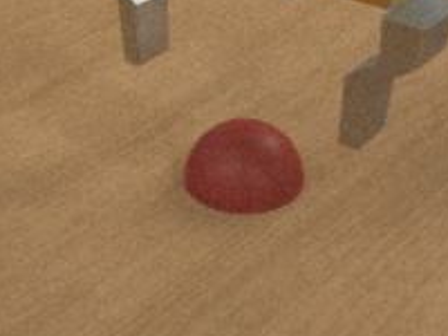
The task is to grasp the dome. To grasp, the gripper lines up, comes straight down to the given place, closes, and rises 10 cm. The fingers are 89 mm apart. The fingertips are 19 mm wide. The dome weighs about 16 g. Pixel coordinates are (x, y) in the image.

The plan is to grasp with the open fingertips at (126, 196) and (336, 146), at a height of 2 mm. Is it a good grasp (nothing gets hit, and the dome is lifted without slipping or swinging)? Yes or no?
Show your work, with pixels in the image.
Way in: clear.
The fingers overlap it by 21 mm from their tips.
Width at the pads: 46 mm
Once gripped, the pads press on it about 5° from head-on.
Weight: about 16 g
Center of mass: (244, 159), 3 mm horizontally from the middle of where it's gripped
The pads can hold that.
Answer: Yes
